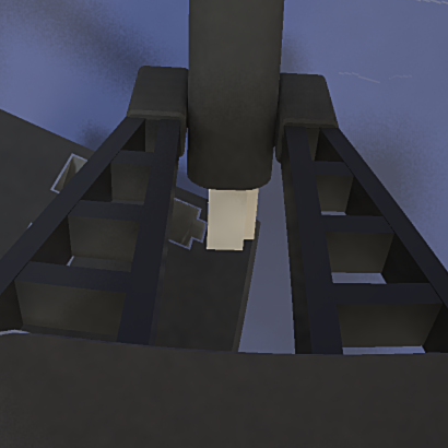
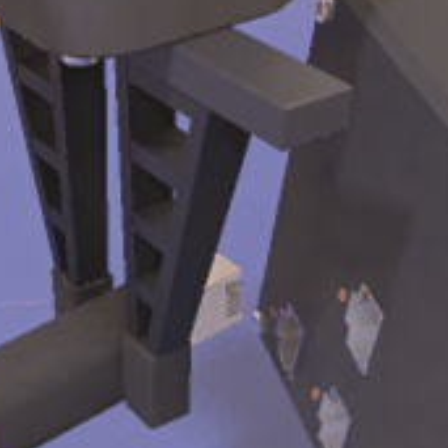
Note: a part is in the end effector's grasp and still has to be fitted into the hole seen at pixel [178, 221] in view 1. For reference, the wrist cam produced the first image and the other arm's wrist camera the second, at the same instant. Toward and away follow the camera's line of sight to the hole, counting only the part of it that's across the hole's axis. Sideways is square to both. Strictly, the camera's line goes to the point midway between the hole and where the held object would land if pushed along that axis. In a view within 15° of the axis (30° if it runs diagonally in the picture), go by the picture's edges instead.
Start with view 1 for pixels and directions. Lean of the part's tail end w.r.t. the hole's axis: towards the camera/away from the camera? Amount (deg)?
Away, 3°
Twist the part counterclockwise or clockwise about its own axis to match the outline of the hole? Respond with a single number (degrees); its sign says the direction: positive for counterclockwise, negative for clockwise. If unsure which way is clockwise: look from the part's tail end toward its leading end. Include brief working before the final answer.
Across its leading end, its midline runs from (201, 231) to (247, 232)
Matched to the hole, that would run from (201, 229) to (247, 234)
So it's rolled about 7° counterclockwise
Final answer: -7
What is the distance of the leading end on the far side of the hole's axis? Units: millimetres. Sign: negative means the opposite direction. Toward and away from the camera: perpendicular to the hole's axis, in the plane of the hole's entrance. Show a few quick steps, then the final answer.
View 1: leading end at (224, 231), hole at (178, 221)
View 2: leading end at (232, 285), hole at (290, 341)
Let g be the gap along the axis, d the offset away from view 1's camera, and s the offset to the right in view 1
s ≈ 9.1 mm
In view 1 it looks 2.3 mm out along the axis: 0.73 g + 0.68 d - 0.03 s = 2.3
In view 2 it looks 9.5 mm out along the axis: 0.93 g + 0.3 d + 0.21 s = 9.5
Solving: g = 10.6 mm, d = -7.6 mm
Final answer: -7.6
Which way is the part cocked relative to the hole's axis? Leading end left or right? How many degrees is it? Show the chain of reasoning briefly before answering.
Leading end at (224, 231)
30 mm back along its center line: (232, 88)
If it were straight, that would be at (294, 113)
The difference has a component of 66.3 px left
At about 5.97 px/mm, that's 66.3 / 5.97 = 11.1 mm
Its tail end leans asin(11.1 / 30) = 22° that way, so its leading end points right
Final answer: Right, 22°
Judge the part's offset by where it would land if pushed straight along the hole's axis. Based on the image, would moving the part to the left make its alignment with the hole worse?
No
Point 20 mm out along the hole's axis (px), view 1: (213, 154)
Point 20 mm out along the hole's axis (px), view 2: (190, 353)
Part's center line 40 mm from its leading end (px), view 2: (54, 378)
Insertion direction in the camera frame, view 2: [0.98, -0.13, 0.18]
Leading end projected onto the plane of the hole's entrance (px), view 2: (284, 279)
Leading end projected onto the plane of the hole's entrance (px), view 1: (204, 264)
